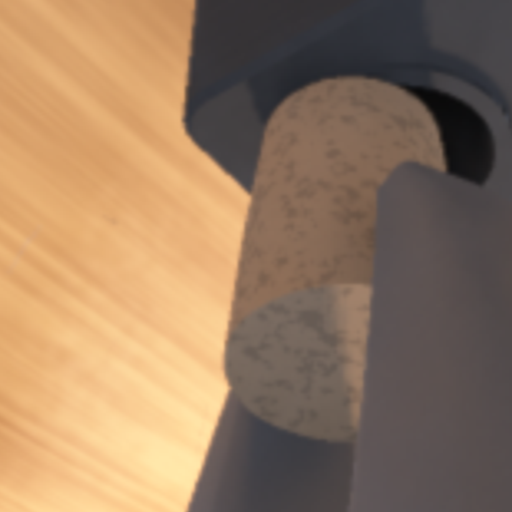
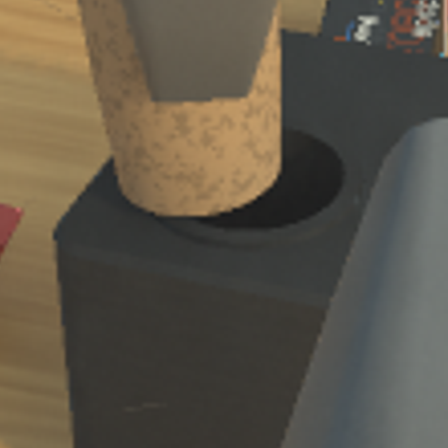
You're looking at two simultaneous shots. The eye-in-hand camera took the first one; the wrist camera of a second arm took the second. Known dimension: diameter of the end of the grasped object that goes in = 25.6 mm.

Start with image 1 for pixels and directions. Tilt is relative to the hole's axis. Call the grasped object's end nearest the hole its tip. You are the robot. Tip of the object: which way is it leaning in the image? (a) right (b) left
a
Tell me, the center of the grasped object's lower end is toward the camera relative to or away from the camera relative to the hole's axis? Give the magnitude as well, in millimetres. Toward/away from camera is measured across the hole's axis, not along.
4.4 mm toward
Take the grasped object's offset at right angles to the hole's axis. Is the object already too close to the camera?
Yes
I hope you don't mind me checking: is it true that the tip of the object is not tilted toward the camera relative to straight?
Yes
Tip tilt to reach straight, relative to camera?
3° toward the camera.
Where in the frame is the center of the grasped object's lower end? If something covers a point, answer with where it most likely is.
[351, 147]
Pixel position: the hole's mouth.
[398, 159]
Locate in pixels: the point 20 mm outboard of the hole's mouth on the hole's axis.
[409, 274]
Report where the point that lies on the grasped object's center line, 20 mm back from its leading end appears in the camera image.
[350, 259]
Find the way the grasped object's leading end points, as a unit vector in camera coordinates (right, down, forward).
[0.06, -0.74, 0.67]
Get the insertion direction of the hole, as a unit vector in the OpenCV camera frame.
[0.01, -0.77, 0.64]
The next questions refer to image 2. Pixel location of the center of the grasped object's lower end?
[200, 169]
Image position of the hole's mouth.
[253, 176]
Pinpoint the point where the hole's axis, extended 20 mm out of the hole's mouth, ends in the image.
[249, 56]
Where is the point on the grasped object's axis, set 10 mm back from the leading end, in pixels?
[192, 109]
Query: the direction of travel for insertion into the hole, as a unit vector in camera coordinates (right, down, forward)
[-0.03, 0.87, 0.49]
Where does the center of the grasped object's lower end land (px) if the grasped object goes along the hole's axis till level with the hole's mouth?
[200, 179]
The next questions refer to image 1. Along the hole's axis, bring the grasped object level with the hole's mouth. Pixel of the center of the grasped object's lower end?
[351, 138]
